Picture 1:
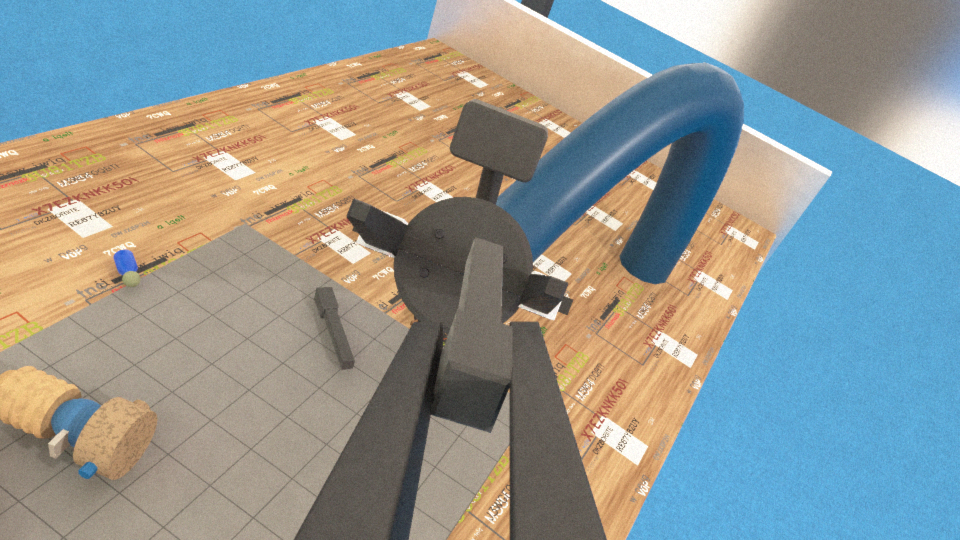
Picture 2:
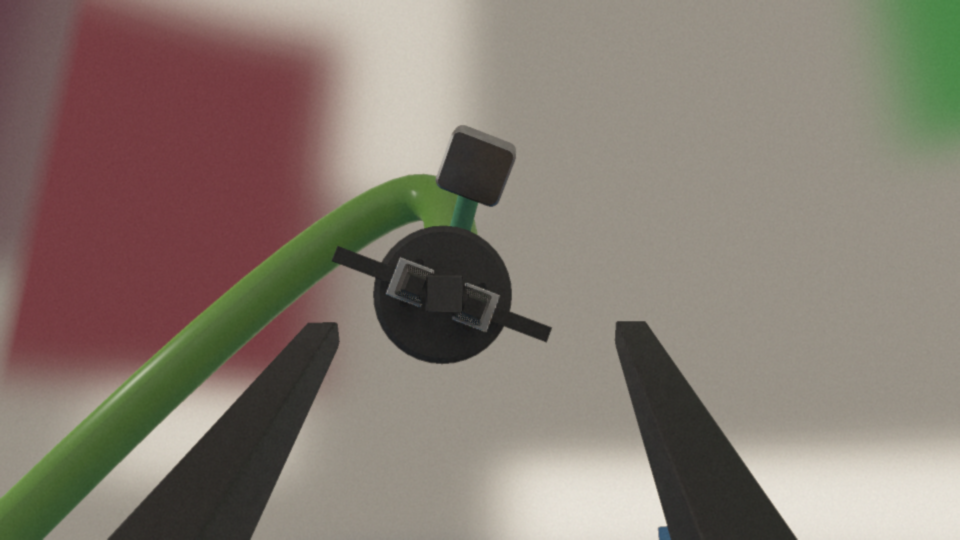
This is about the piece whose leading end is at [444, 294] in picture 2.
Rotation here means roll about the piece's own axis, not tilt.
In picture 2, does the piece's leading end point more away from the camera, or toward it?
toward

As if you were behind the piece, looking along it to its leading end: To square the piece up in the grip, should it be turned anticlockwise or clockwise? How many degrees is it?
20 degrees anticlockwise

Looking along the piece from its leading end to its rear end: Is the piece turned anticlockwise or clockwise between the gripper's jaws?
anticlockwise

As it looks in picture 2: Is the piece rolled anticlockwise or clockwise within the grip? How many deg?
20 degrees anticlockwise

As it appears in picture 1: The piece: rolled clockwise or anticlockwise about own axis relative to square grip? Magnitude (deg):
20 degrees clockwise
